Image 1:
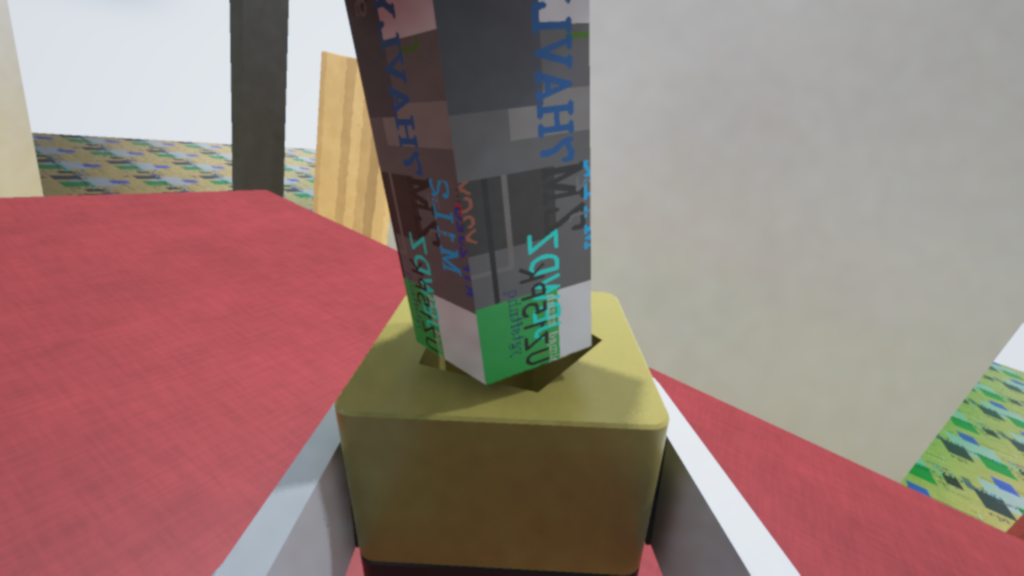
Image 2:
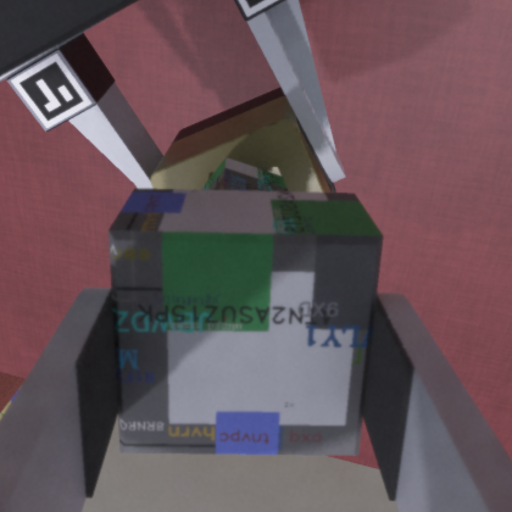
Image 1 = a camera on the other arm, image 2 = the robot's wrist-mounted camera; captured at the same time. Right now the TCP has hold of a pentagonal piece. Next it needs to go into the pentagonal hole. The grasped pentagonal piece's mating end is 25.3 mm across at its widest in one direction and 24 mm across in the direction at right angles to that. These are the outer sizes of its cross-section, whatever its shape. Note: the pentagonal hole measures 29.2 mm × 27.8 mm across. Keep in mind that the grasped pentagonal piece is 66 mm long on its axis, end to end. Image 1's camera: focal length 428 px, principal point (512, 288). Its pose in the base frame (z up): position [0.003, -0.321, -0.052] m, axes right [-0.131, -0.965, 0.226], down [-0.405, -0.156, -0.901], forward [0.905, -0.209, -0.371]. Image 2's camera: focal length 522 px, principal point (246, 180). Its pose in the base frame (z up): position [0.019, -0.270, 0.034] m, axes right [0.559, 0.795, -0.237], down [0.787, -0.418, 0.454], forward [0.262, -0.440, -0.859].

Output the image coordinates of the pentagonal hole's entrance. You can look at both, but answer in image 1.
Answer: (507, 336)
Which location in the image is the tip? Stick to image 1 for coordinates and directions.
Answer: (506, 333)
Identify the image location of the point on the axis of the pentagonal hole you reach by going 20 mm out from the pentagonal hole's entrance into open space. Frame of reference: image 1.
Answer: (509, 215)
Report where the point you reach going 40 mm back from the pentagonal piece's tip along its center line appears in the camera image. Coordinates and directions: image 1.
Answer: (473, 25)
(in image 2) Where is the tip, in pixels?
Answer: (240, 203)
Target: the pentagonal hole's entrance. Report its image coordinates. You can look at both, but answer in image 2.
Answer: (248, 212)
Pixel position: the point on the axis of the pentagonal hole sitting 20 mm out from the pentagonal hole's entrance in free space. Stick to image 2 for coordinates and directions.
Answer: (243, 248)
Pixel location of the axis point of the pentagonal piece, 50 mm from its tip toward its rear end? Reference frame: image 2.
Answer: (242, 299)
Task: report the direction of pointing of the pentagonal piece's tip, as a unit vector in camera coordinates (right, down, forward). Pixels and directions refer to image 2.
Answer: [-0.02, -0.29, 0.96]
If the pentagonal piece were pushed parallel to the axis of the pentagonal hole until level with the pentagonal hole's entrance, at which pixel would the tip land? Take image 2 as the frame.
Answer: (241, 198)
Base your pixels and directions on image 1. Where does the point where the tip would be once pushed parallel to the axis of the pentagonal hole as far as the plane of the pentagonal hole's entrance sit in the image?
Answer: (506, 350)
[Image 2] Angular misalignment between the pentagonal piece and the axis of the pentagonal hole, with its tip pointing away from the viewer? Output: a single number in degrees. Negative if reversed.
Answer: 5
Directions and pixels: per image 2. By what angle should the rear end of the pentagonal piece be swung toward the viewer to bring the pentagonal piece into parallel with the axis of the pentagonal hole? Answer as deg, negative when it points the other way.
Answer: -5
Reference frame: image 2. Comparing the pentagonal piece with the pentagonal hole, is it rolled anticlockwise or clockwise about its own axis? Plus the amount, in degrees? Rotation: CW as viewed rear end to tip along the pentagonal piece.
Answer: Clockwise, 26°
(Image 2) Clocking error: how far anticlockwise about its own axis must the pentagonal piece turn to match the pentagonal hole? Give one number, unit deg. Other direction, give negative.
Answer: 26
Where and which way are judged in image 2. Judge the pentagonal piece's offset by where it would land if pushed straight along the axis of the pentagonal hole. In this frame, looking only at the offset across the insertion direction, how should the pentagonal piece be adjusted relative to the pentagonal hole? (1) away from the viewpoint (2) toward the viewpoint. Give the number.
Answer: 1
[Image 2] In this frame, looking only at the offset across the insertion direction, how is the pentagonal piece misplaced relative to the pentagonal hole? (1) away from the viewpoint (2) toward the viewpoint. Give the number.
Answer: 2
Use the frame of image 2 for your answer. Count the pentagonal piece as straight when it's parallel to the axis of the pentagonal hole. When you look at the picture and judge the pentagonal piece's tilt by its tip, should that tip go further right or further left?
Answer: The tip should go further right.
